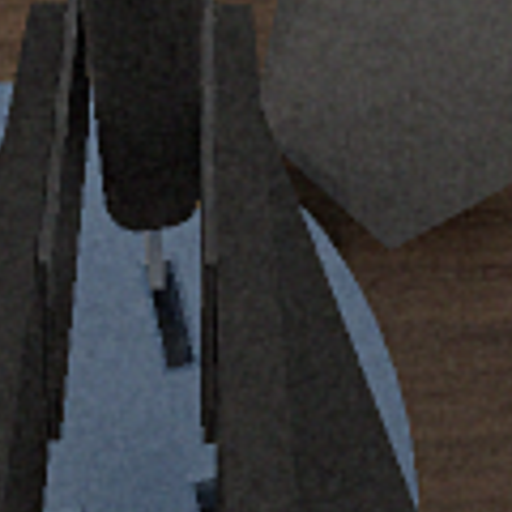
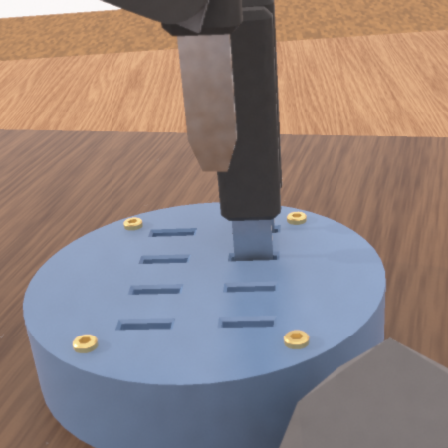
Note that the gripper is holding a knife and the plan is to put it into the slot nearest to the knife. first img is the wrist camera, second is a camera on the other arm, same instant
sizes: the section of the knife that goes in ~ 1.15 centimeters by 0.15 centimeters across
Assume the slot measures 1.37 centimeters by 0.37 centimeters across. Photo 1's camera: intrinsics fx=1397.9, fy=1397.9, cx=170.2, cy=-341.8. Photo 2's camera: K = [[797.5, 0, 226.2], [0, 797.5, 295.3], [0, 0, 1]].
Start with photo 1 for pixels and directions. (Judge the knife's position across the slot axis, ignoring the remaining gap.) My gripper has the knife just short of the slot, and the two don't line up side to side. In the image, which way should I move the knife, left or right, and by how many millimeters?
Right, 2 mm
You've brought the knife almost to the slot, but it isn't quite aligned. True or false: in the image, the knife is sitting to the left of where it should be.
True
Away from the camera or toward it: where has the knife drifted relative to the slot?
Toward it
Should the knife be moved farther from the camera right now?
Yes
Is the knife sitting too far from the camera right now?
No
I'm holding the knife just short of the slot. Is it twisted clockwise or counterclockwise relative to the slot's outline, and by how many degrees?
Clockwise, 5 degrees.
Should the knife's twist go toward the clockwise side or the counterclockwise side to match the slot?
counterclockwise
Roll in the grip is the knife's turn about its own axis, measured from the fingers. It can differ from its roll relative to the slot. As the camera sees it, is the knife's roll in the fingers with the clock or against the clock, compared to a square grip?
against the clock
